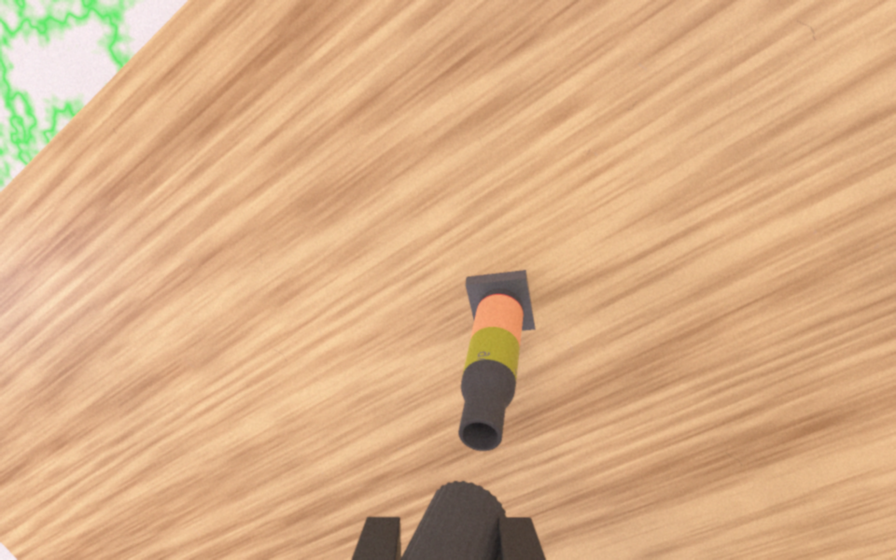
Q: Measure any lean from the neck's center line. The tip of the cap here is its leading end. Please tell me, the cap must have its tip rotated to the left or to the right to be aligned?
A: To the left.
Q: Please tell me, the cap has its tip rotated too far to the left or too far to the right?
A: Too far to the right.
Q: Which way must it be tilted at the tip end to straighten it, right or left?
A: left
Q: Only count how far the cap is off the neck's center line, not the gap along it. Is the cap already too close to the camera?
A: Yes
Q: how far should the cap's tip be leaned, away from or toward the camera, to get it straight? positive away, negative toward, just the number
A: -8.3°
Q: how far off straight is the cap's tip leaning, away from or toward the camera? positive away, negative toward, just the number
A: +8.3°
